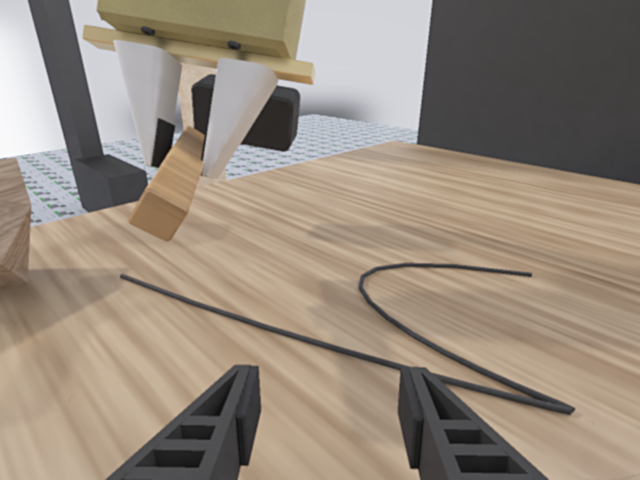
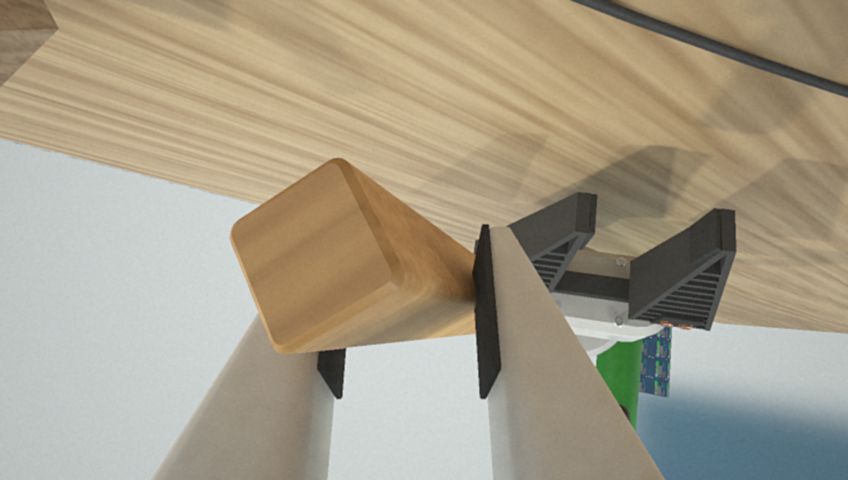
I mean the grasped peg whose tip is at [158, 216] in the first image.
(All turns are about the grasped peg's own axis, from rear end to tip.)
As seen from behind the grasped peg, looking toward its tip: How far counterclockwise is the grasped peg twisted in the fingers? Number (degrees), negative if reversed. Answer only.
28.1

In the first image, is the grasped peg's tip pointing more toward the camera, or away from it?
Toward
